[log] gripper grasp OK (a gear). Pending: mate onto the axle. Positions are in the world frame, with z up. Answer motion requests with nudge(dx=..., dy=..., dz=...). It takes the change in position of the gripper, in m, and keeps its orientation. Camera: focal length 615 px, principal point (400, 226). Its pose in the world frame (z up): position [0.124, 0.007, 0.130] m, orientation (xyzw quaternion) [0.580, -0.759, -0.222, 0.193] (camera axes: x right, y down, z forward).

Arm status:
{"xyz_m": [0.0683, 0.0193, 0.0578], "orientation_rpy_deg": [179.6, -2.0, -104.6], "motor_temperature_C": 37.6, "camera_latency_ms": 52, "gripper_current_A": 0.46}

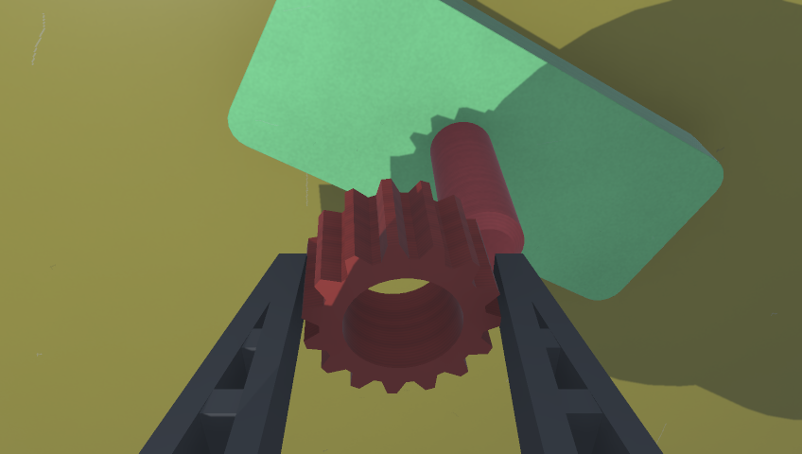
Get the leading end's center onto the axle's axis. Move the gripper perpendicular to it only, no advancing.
nudge(dx=-0.0043, dy=-0.0142, dz=0.0000)
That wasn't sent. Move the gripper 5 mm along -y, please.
nudge(dx=0.0000, dy=-0.0050, dz=0.0000)
